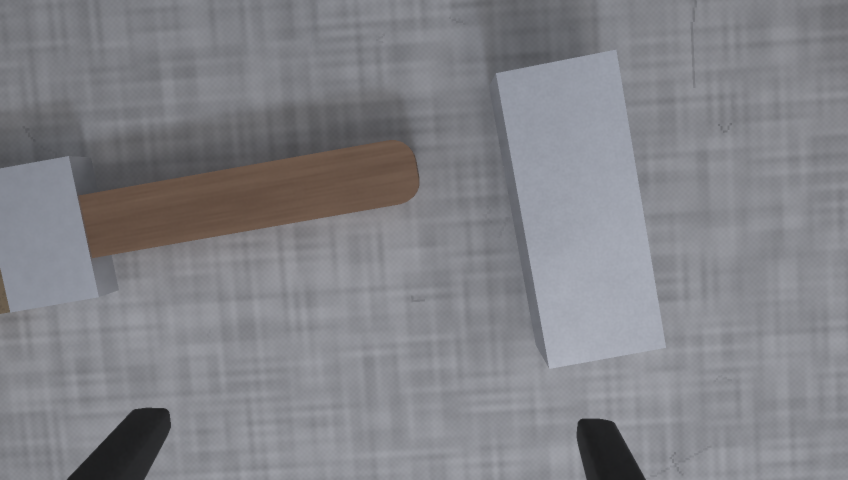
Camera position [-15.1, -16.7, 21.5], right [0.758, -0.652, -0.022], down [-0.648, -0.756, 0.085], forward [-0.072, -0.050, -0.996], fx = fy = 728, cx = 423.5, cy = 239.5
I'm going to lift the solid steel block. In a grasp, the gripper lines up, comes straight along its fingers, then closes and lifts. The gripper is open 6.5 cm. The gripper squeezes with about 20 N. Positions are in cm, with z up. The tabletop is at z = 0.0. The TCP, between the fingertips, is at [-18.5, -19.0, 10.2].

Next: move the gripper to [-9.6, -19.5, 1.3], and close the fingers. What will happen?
A finger hits the solid steel block on the way in.

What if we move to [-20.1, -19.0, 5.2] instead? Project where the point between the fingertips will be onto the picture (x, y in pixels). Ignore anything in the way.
[340, 394]
